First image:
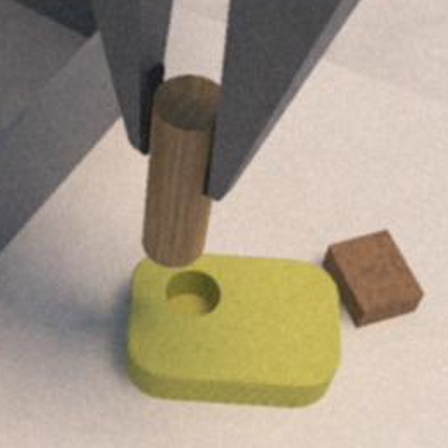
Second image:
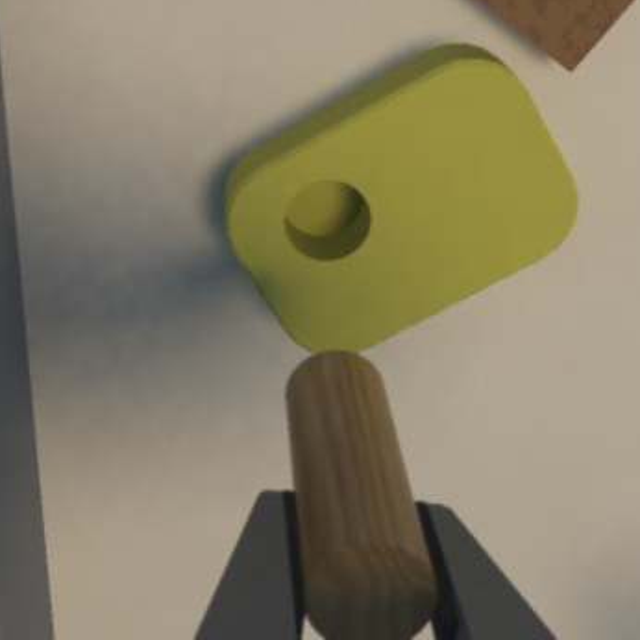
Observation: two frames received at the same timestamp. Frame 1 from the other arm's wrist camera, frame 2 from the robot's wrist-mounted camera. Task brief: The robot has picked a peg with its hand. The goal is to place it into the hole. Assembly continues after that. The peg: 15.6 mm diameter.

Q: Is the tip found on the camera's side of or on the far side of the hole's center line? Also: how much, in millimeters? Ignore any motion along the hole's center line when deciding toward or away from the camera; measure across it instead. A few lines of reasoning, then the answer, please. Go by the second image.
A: The second image: tip at (335, 394), hole at (327, 221)
The first image: tip at (173, 242), hole at (193, 293)
Let g be the gap along the axis, d the offset away from the second image's camera, and s the offset to the right in the second image
s ≈ -4.4 mm
In the second image it looks 26.7 mm out along the axis: 0.36 g + 0.93 d + 0.03 s = 26.7
In the first image it looks 11.5 mm out along the axis: 0.56 g - 0.81 d - 0.17 s = 11.5
Solving: g = 39.1 mm, d = 13.7 mm
Answer: far side, 13.7 mm

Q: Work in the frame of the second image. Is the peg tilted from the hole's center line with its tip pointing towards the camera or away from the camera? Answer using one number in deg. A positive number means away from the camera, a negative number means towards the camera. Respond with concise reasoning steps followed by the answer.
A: If it were straight, the peg would be seen about 30° from end-on
It's seen about 30° from end-on
Its tail end leans 30 - 30 = 0°
Answer: 0
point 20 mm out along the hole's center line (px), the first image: (200, 252)
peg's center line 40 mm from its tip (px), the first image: (188, 129)
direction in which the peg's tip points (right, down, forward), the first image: [-0.05, 0.48, 0.87]
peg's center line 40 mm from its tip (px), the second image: (362, 555)
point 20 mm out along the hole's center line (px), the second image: (337, 263)
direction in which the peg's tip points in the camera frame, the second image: [0.01, -0.35, 0.94]
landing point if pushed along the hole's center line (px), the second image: (317, 291)
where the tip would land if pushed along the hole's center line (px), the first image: (162, 325)

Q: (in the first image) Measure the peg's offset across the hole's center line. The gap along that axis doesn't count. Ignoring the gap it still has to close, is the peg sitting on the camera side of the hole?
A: Yes

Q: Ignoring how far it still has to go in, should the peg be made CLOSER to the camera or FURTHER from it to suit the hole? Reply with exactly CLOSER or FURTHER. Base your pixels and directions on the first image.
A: FURTHER
